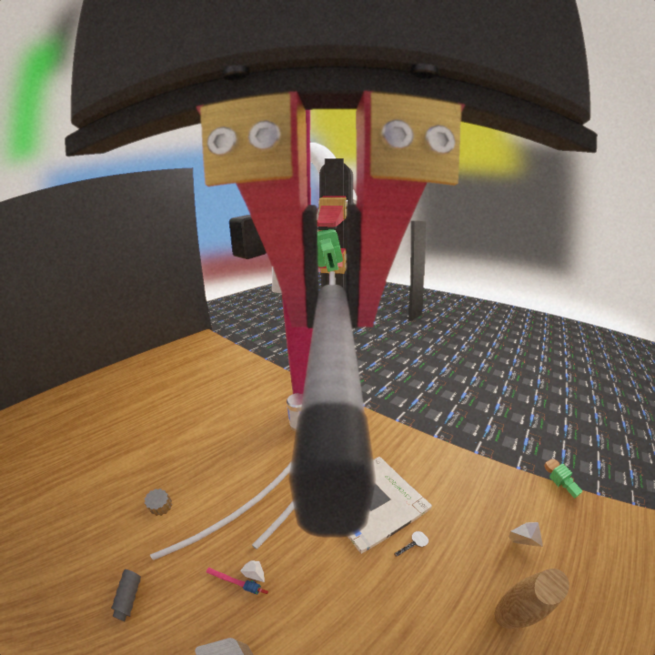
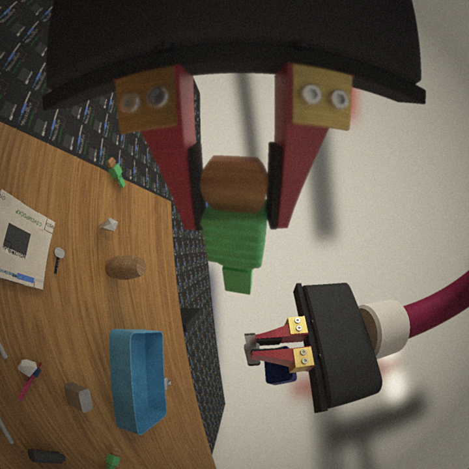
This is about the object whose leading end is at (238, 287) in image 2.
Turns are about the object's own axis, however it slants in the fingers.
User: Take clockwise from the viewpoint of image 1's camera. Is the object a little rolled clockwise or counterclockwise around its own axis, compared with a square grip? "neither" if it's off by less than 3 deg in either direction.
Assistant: counterclockwise

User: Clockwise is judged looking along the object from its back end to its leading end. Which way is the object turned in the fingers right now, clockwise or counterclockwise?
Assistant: clockwise

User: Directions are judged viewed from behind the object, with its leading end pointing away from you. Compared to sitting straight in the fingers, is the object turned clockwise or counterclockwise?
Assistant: clockwise

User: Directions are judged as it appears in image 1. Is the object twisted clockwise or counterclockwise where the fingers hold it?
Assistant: counterclockwise
